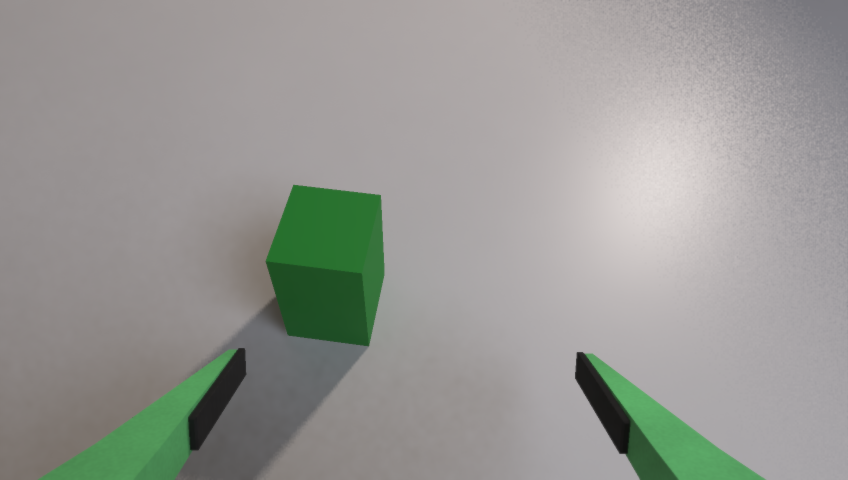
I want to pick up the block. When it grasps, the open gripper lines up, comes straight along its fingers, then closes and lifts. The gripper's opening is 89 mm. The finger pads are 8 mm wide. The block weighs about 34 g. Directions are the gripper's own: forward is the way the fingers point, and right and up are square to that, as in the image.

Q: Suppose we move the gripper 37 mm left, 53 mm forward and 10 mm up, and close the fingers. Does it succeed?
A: Yes.

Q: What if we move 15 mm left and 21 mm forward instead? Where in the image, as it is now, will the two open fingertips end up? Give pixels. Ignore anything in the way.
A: (215, 333) and (510, 336)

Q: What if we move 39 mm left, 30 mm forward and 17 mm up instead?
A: (141, 270) and (429, 274)

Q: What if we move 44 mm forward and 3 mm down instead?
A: (280, 317) and (542, 321)

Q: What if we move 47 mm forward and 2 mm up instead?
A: (282, 300) and (541, 304)

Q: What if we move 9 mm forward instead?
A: (254, 348) and (567, 352)
